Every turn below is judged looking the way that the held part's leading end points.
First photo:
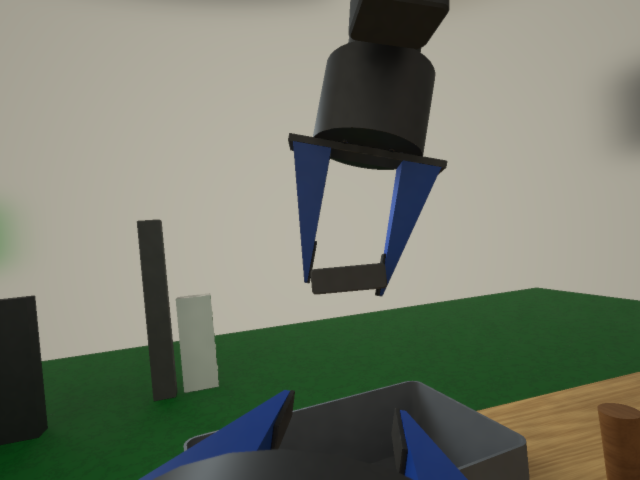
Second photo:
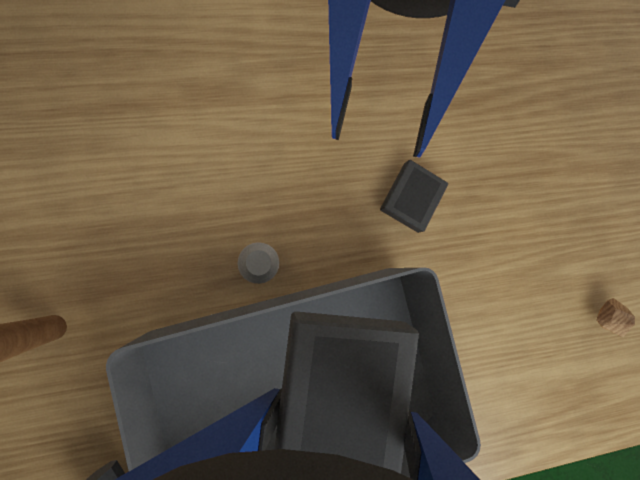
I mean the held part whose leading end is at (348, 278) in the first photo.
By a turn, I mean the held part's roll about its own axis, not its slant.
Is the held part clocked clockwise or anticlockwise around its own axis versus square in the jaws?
clockwise
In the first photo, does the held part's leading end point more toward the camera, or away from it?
toward
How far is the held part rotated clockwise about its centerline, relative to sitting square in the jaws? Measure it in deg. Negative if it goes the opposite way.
15
